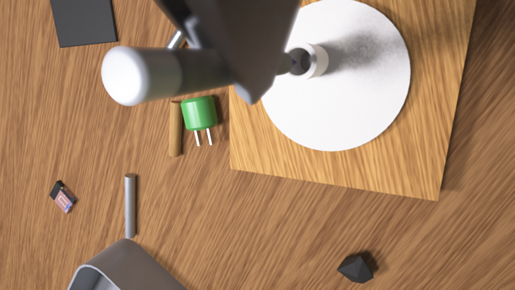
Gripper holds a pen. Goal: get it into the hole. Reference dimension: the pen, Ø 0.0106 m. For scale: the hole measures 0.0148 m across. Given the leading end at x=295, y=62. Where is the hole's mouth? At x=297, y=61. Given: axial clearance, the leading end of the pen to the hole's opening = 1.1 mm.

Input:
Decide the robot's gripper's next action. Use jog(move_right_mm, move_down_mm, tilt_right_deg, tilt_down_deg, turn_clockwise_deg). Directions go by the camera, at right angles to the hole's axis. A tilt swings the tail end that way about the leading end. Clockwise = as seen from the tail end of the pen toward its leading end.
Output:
jog(1.0, -0.2, 0, -1, 0)
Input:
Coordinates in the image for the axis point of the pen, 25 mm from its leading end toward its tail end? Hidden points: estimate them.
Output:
x=281, y=63
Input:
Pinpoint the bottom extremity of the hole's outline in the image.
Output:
x=297, y=75
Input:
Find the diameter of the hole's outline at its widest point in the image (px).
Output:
28
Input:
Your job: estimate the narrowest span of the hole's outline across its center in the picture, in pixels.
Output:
27
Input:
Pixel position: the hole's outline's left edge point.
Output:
x=284, y=61
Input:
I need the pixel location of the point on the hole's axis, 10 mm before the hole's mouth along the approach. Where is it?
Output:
x=292, y=61
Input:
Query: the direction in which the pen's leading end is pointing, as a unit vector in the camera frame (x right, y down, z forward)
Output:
[0.37, -0.26, 0.89]
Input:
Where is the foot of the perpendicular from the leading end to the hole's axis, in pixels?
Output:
x=297, y=61
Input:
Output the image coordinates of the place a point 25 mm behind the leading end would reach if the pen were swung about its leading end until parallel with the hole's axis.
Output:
x=281, y=62
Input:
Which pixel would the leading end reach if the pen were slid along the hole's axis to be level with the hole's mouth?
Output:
x=295, y=62
